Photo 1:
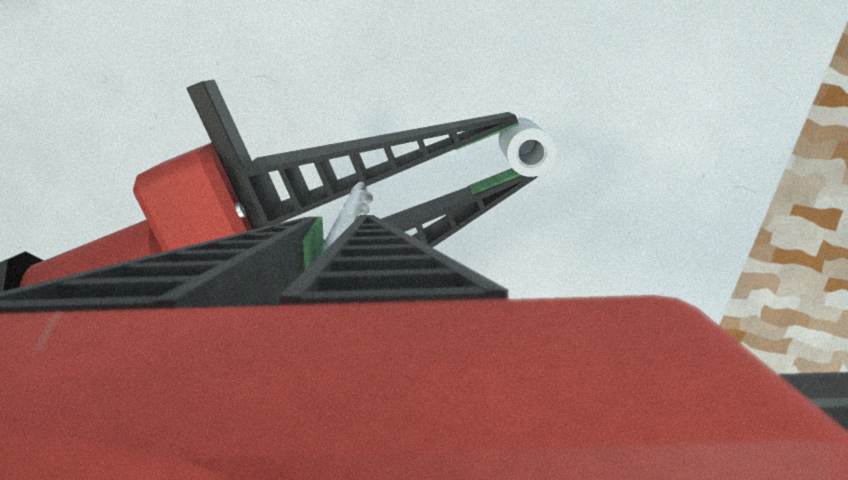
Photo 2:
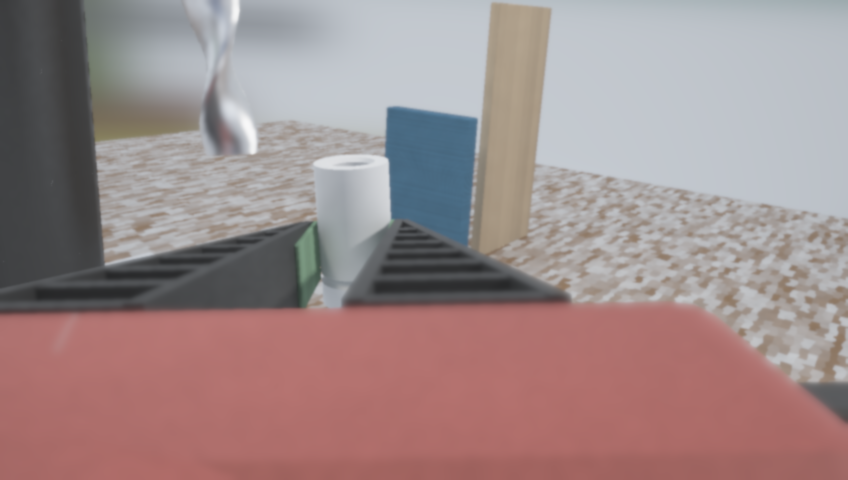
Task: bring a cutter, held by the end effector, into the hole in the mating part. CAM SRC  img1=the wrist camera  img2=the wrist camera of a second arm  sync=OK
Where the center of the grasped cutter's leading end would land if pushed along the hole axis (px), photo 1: (366, 185)
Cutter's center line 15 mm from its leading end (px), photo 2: (215, 34)
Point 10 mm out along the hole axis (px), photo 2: (348, 113)
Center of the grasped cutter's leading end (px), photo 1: (362, 193)
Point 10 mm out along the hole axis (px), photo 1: (536, 158)
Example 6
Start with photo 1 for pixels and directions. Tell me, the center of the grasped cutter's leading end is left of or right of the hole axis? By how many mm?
Left, 53 mm
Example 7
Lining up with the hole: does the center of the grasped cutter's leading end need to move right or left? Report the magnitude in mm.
Right, 53 mm
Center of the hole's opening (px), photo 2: (350, 161)
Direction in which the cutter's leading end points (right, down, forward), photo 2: [0.07, 0.96, 0.26]
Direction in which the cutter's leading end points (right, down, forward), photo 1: [-0.01, -0.23, 0.97]
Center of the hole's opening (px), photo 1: (531, 152)
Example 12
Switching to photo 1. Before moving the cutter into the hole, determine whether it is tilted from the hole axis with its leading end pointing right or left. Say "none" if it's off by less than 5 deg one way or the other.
none
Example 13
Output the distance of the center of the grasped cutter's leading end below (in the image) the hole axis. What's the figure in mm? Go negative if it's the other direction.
11
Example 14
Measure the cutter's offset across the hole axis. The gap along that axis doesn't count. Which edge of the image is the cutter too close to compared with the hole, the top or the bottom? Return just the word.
bottom
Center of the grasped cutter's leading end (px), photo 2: (231, 153)
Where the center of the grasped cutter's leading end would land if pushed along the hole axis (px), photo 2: (241, 240)
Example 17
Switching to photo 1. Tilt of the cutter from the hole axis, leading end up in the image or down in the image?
Down
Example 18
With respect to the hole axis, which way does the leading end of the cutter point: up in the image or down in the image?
Down
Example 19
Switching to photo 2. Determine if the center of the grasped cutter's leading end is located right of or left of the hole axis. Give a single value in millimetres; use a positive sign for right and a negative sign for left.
-19
